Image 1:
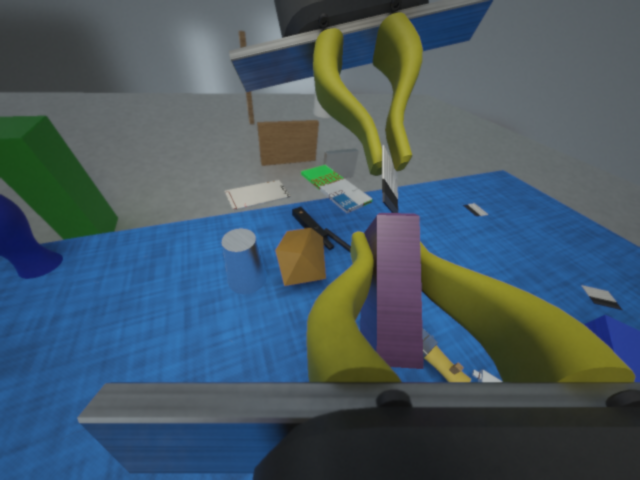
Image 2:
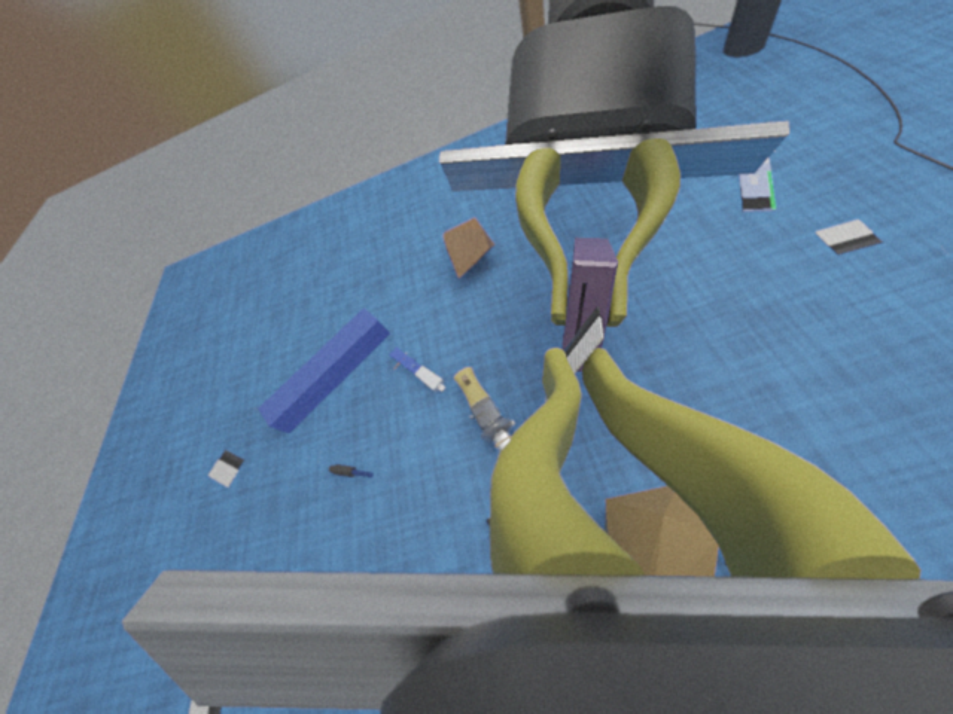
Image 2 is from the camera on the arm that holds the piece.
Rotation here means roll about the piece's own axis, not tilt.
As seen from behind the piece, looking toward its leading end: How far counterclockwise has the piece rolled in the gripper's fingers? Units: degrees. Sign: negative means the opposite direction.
-26

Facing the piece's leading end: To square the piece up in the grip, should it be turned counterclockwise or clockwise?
Clockwise

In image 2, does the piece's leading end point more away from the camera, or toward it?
Away

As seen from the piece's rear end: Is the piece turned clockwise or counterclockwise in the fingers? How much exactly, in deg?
Clockwise, 26°

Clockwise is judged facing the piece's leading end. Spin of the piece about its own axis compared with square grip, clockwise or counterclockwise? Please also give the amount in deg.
Counterclockwise, 26°
